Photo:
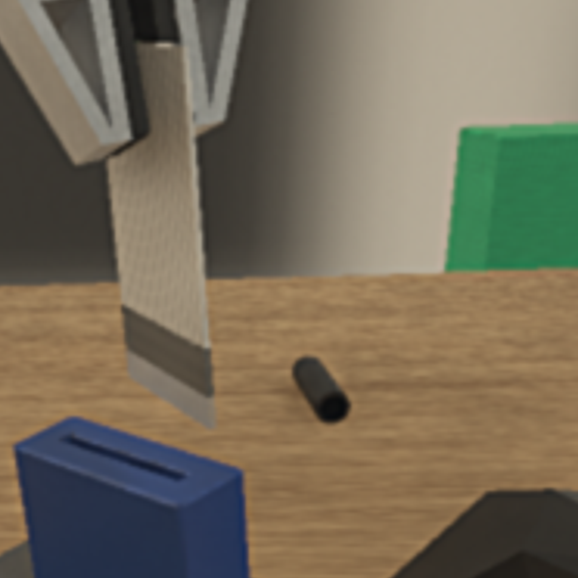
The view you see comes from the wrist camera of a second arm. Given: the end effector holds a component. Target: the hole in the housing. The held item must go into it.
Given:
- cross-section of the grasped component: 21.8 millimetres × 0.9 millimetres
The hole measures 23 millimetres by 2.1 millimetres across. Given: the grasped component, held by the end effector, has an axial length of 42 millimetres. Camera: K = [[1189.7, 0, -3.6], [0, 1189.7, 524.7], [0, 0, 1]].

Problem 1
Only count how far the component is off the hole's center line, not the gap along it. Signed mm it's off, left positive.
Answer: -7.0 mm
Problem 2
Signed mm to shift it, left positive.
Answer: 7.0 mm
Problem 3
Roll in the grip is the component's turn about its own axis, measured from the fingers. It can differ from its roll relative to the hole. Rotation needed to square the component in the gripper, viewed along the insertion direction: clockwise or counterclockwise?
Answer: Clockwise
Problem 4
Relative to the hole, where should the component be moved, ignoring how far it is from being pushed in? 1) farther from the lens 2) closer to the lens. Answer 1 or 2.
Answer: 1
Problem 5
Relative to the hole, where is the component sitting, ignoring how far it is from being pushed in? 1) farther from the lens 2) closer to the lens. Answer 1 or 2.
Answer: 2
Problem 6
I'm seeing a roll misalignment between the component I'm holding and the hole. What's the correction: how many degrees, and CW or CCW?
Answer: 19° CCW
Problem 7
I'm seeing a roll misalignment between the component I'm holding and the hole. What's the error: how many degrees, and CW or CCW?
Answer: 19° CW
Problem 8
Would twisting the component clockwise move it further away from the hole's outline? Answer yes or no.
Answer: Yes
